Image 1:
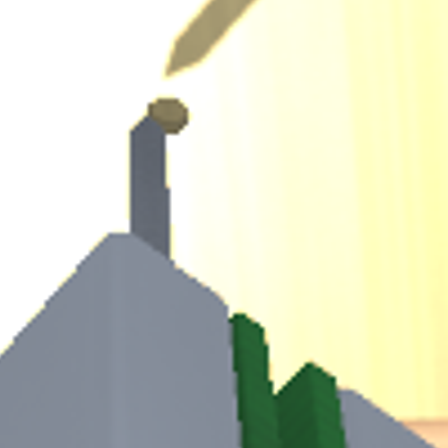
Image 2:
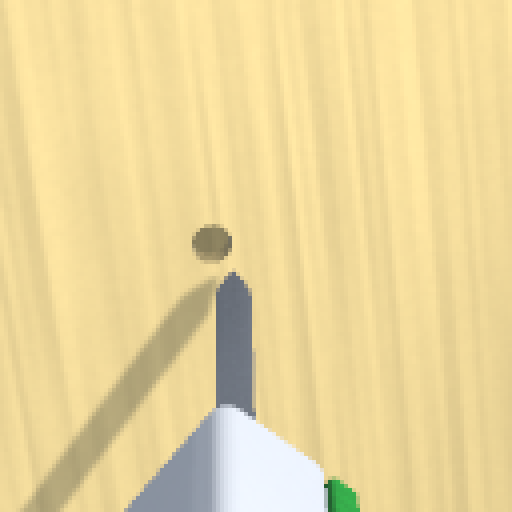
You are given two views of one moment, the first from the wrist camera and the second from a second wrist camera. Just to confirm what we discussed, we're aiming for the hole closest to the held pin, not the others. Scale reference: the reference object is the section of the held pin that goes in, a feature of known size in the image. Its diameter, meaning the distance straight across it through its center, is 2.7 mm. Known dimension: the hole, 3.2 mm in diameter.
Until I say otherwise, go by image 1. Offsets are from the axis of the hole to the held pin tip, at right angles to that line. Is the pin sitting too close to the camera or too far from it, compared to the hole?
Too close
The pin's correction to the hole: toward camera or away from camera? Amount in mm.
Away from camera, 1.1 mm.
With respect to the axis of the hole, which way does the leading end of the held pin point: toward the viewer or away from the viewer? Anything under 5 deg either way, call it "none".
Away
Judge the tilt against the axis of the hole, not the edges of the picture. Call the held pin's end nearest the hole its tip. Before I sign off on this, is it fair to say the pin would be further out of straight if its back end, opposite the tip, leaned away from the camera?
No
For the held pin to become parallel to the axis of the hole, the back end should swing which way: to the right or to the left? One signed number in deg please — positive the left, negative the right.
+5
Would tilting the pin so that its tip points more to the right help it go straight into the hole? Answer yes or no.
yes
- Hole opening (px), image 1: (167, 115)
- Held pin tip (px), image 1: (145, 116)
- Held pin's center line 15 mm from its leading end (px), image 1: (149, 205)
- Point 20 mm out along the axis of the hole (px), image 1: (142, 258)
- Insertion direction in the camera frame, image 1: [0.10, -0.63, 0.77]
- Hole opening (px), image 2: (212, 243)
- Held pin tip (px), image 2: (232, 272)
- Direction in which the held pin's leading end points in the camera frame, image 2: [-0.01, -0.62, 0.79]
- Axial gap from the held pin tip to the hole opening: 3.0 mm
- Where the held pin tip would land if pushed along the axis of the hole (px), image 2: (228, 259)
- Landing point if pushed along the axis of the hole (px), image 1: (149, 97)
